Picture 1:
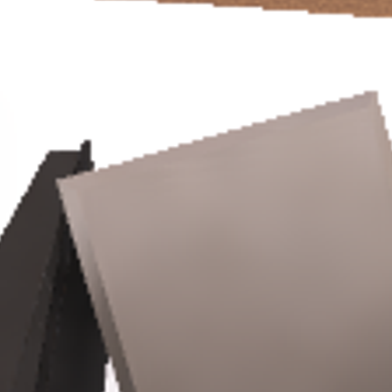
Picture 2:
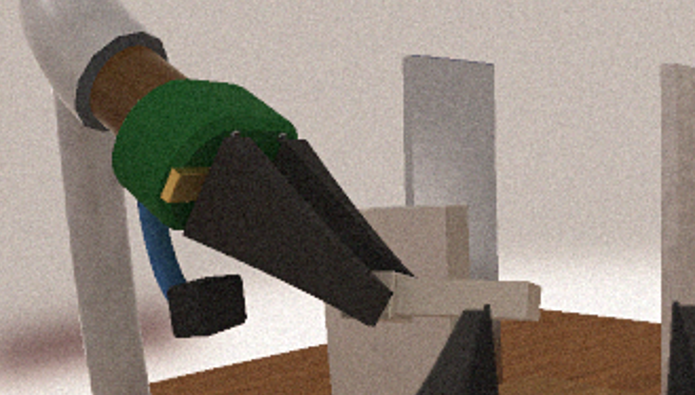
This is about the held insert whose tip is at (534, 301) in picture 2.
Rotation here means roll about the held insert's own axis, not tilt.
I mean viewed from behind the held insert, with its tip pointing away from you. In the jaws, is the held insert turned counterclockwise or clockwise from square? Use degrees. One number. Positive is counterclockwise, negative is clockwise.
15
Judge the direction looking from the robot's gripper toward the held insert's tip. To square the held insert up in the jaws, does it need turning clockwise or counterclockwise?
clockwise
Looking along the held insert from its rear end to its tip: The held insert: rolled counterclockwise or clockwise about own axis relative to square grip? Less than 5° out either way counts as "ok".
counterclockwise
